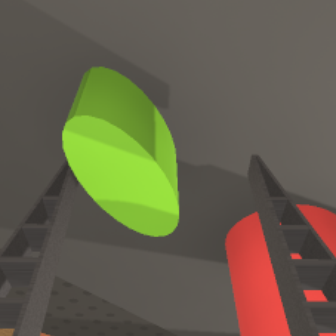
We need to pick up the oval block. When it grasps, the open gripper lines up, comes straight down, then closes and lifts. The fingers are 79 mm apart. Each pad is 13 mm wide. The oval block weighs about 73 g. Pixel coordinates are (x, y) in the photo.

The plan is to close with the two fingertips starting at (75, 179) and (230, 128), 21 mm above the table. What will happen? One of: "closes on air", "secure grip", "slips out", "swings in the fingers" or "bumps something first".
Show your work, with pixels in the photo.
Way in: clear.
The fingers overlap it by 13 mm from their tips.
Width at the pads: 35 mm
Once gripped, the pads press on it head-on.
Weight: about 73 g
Center of mass: (129, 155), 1 mm horizontally from the middle of where it's gripped
The pads can hold that.
Answer: secure grip
